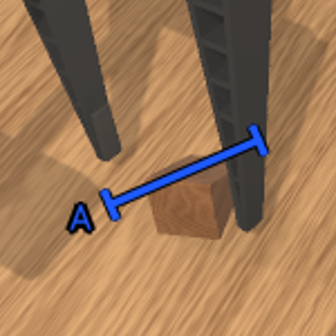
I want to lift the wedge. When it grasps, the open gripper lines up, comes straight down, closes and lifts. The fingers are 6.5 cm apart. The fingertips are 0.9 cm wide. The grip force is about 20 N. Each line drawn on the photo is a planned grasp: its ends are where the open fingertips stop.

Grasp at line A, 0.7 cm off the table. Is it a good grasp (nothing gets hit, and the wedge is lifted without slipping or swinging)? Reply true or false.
false
